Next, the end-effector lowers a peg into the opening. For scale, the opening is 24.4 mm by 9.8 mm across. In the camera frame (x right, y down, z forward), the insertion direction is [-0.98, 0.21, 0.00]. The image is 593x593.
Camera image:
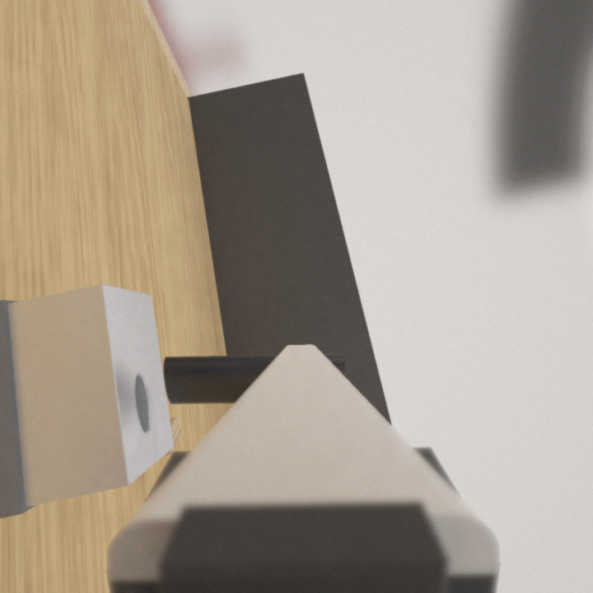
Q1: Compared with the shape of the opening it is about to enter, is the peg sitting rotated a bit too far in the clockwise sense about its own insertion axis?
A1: No
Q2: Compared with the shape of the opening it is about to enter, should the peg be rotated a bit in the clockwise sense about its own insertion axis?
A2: Yes
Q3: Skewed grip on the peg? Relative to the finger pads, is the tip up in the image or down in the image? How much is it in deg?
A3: 0°
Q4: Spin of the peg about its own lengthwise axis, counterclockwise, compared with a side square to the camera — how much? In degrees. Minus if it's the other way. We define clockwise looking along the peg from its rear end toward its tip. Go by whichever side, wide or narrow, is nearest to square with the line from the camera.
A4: +34
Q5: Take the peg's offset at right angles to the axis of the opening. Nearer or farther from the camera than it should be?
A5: farther
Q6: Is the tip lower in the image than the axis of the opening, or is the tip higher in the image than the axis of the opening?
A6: Higher
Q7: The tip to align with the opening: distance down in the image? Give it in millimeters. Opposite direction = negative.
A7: +7
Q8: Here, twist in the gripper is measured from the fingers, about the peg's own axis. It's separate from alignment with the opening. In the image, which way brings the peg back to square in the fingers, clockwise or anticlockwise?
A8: clockwise
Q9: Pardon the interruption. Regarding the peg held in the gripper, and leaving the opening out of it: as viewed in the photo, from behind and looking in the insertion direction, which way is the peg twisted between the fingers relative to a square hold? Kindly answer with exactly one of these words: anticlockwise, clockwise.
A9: anticlockwise
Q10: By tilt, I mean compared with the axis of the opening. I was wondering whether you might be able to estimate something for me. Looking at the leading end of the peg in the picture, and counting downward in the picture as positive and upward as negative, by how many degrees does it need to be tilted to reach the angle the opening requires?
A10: +11°
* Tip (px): (169, 380)
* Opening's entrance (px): (143, 402)
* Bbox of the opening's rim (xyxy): [136, 374, 150, 432]
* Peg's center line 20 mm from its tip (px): (214, 380)
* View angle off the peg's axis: 68°
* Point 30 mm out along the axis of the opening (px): (212, 388)
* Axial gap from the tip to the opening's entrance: 11 mm
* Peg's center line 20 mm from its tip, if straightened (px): (213, 371)
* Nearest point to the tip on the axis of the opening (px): (168, 397)
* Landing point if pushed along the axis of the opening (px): (145, 385)
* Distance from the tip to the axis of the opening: 7 mm
